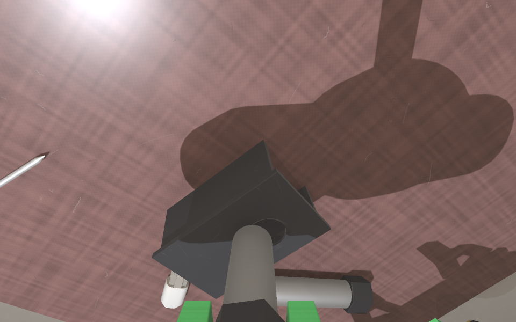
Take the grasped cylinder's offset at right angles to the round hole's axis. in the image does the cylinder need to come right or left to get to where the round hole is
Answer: right

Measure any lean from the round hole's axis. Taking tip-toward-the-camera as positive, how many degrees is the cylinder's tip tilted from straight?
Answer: -19 degrees

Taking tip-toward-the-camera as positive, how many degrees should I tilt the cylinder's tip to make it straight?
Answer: 19 degrees

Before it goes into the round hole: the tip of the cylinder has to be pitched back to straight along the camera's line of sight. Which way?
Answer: Toward the lens

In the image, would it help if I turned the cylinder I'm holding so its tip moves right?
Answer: No

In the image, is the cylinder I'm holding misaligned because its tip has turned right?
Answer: Yes

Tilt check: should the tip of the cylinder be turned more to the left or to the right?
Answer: left
